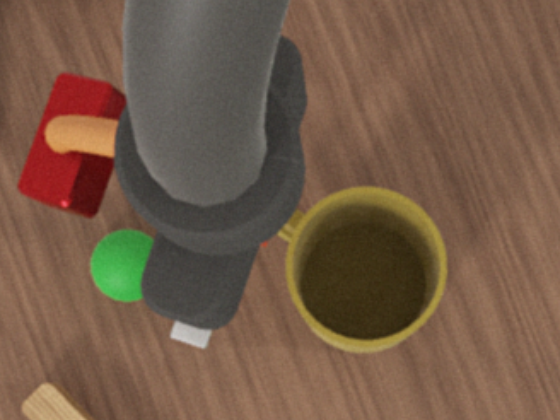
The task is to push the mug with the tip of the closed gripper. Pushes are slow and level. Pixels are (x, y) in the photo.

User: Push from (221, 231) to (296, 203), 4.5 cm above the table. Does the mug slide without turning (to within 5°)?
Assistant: No
